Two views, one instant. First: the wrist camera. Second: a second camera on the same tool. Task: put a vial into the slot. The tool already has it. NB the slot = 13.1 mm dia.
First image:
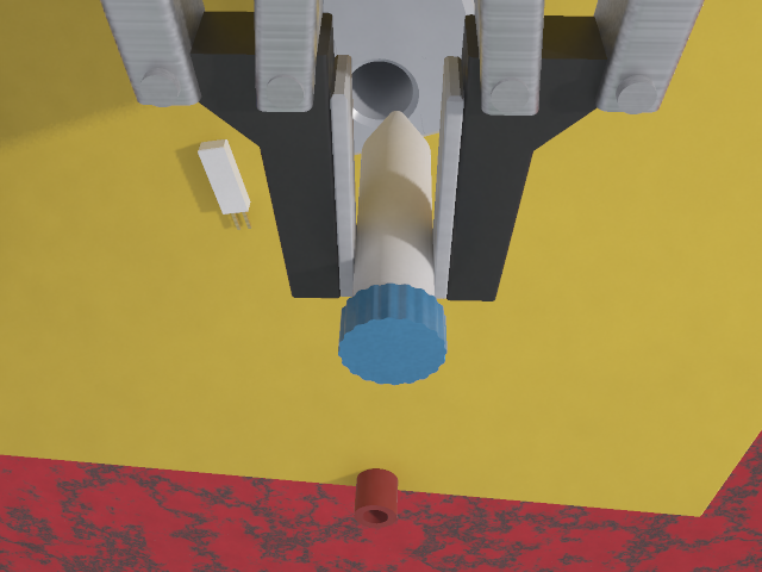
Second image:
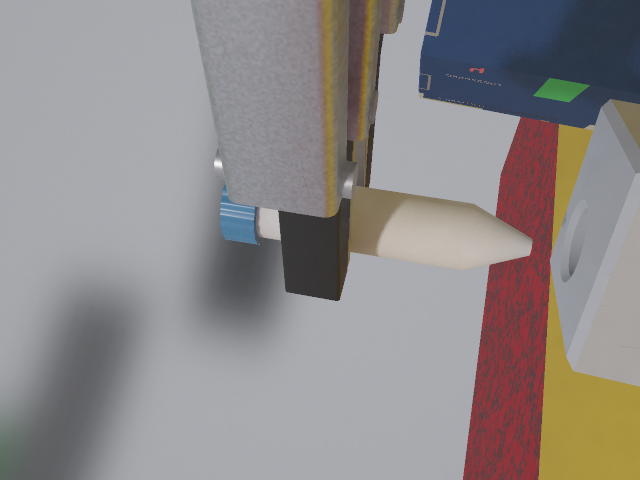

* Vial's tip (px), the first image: (396, 117)
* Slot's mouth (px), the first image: (379, 94)
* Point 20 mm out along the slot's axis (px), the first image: (374, 154)
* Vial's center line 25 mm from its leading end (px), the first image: (395, 206)
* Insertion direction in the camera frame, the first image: [0.05, -0.70, 0.71]
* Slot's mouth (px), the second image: (573, 241)
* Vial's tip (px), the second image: (530, 247)
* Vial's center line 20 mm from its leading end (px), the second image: (419, 229)
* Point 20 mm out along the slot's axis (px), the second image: (464, 218)
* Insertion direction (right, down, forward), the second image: [0.97, 0.21, -0.12]
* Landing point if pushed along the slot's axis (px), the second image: (573, 256)
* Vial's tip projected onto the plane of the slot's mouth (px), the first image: (398, 96)
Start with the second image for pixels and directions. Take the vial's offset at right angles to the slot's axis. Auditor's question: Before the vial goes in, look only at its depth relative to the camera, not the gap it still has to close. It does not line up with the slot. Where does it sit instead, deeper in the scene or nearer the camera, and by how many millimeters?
Nearer the camera, 2.4 mm
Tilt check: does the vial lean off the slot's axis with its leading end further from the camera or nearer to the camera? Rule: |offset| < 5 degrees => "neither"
neither
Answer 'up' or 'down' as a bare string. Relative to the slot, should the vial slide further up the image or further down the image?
up
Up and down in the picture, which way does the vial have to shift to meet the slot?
Up
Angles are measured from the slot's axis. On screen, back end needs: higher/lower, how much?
Higher, 3°
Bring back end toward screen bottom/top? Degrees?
Toward screen top, 3°
